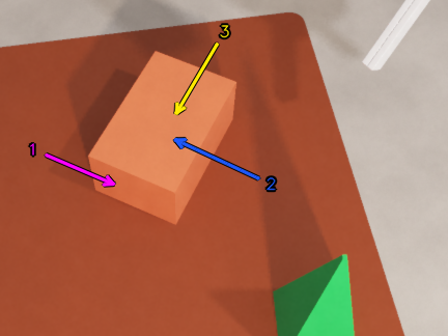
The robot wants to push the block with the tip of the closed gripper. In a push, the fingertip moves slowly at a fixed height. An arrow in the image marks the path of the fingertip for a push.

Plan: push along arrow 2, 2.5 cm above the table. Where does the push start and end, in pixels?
From (258, 178) to (175, 140)

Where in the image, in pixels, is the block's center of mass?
(165, 136)

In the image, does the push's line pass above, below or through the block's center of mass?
Through it

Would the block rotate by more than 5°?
No
